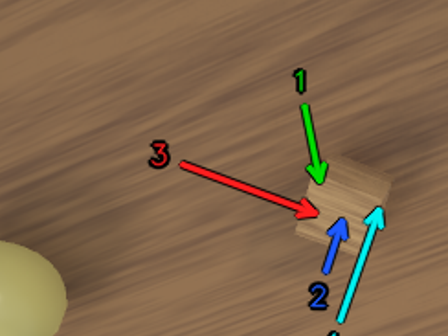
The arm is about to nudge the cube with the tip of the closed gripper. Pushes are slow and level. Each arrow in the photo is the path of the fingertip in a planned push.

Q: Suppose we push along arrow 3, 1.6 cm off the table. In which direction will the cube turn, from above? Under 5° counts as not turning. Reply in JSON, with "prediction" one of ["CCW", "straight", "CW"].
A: {"prediction": "CCW"}
